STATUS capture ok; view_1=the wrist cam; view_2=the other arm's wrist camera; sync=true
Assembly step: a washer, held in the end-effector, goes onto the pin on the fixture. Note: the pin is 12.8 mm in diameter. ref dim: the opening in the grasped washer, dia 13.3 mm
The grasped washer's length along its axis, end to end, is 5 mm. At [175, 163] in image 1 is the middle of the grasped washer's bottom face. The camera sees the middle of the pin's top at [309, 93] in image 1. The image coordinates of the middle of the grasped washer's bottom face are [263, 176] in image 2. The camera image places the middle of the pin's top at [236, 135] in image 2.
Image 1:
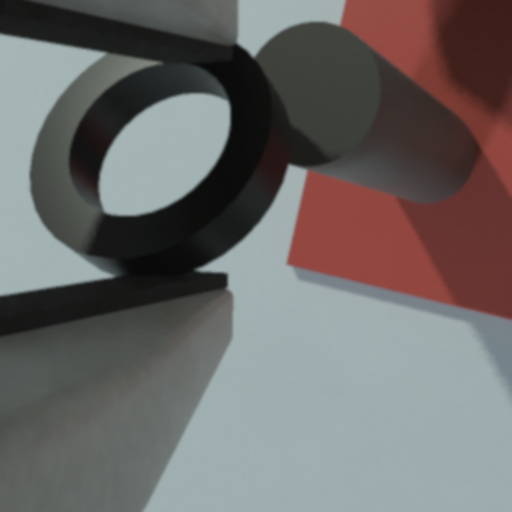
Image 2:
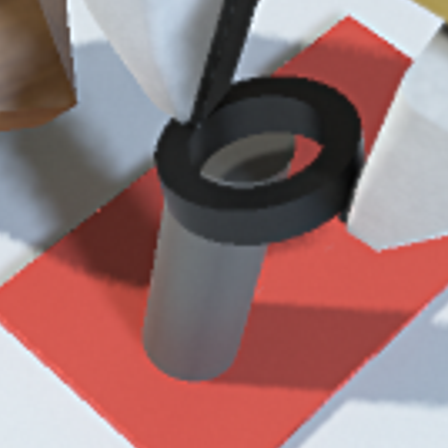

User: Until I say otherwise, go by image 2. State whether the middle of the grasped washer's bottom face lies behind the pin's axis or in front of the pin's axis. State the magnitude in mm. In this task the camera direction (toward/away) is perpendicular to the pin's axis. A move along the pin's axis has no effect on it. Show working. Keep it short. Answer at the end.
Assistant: Image 2: leading end at [263, 176], pin at [236, 135]
Image 1: leading end at [175, 163], pin at [309, 93]
Let g be the gap along the axis, d the offset away from image 2's camera, and s the offset to the right in image 2
s ≈ 3.6 mm
In image 2 it looks -3.3 mm out along the axis: 0.65 g + 0.76 d - 0.01 s = -3.3
In image 1 it looks 6.9 mm out along the axis: 0.41 g - 0.62 d - 0.66 s = 6.9
Solving: g = 7.0 mm, d = -10.3 mm
Final answer: in front, 10.3 mm
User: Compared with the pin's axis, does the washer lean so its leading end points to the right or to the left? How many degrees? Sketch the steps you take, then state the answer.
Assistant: Leading end at [263, 176]
10 mm back along its center line: [247, 95]
If it were straight, that would be at [281, 109]
The difference has a component of 36.3 px to the left
At about 10.87 px/mm, that's 36.3 / 10.87 = 3.3 mm
Its tail end leans asin(3.3 / 10) = 19° that way, so its leading end points to the right
Final answer: right, 19 degrees
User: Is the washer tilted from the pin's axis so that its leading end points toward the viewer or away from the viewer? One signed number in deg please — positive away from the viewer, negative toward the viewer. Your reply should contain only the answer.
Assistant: -8
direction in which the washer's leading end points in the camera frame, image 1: [0.26, 0.52, 0.81]
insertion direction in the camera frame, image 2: [-0.04, 0.56, 0.83]
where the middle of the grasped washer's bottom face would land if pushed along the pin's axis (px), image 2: [252, 218]
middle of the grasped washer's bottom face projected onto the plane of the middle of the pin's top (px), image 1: [215, 173]
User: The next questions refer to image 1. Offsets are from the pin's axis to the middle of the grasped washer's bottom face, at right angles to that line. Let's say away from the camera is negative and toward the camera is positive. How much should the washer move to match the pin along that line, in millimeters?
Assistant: +5.8 mm
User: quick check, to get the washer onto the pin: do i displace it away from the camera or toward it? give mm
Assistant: toward the camera, 5.8 mm
